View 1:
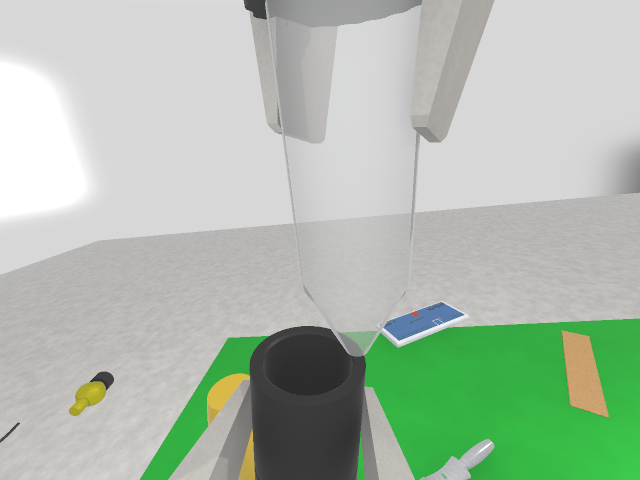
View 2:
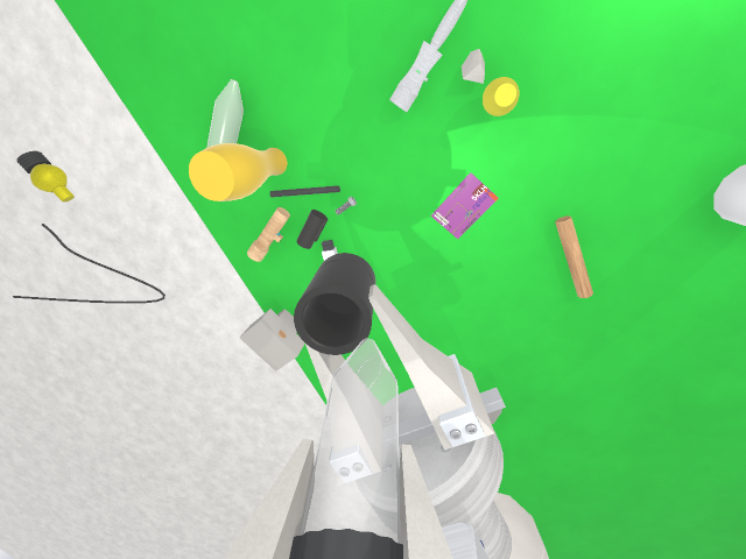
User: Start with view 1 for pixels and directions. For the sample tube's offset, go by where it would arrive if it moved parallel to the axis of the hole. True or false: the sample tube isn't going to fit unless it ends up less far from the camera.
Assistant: False
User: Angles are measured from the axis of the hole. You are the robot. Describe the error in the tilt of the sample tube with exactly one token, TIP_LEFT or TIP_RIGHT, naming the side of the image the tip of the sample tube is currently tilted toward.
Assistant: TIP_RIGHT
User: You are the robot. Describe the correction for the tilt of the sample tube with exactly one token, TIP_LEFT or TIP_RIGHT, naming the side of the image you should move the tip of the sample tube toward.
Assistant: TIP_LEFT
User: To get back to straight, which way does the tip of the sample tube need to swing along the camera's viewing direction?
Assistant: Toward the camera
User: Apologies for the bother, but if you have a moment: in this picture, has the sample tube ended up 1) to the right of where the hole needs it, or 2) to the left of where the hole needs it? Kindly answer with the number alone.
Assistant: 1
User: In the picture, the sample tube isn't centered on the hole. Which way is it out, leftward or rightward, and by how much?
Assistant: Rightward, 13.7 mm
